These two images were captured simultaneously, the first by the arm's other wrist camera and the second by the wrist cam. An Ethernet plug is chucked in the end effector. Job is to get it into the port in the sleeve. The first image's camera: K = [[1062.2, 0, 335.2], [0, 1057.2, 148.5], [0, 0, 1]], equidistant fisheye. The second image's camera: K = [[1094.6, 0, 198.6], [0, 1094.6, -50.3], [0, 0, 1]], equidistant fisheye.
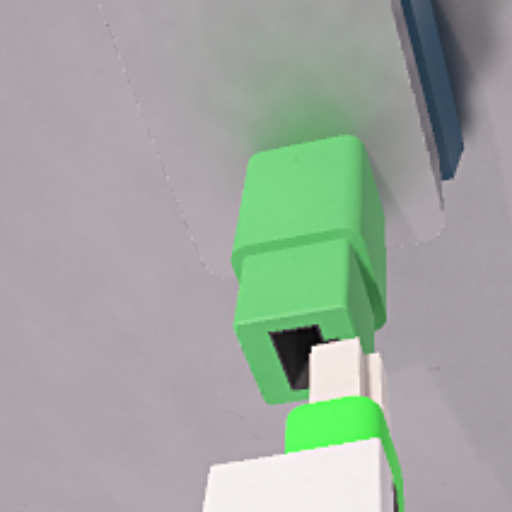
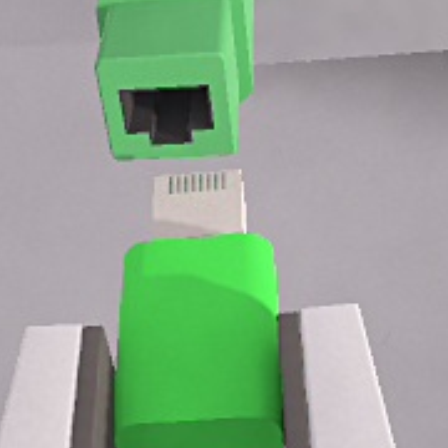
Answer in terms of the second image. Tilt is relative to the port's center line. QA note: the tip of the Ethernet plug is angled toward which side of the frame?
Left
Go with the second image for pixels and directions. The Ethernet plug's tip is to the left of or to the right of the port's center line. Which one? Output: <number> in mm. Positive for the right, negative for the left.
5.8
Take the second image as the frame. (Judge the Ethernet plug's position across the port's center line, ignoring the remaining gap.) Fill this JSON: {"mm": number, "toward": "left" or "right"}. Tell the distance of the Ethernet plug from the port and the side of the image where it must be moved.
{"mm": 5.8, "toward": "left"}
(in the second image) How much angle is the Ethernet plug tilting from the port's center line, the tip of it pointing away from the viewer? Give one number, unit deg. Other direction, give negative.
-2
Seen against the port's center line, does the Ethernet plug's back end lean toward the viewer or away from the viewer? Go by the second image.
Away
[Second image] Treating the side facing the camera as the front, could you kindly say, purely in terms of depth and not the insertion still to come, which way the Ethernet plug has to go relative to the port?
Toward the front
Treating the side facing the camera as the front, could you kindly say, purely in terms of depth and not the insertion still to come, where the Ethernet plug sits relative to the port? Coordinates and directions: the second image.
Behind it
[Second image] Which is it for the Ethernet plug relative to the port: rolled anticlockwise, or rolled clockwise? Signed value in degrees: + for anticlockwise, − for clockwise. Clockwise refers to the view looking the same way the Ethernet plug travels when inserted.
0
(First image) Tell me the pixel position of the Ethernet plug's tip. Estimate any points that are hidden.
[344, 371]
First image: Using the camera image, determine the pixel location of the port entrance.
[304, 358]
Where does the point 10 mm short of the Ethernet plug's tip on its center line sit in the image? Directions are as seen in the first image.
[345, 421]
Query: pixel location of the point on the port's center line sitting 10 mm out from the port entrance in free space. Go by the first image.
[301, 406]
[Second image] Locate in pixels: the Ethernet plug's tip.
[200, 190]
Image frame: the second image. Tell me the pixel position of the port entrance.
[166, 109]
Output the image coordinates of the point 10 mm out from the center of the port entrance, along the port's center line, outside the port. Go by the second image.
[160, 153]
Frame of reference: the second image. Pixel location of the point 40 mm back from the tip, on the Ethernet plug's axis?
[200, 428]
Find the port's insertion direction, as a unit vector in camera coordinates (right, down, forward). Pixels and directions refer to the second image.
[0.05, -0.45, 0.89]
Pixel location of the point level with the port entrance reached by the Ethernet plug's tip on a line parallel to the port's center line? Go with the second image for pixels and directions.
[203, 150]
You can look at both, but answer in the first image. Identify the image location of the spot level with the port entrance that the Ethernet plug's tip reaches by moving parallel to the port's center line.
[346, 329]
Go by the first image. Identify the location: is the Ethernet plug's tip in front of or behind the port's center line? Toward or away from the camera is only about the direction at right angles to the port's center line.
In front
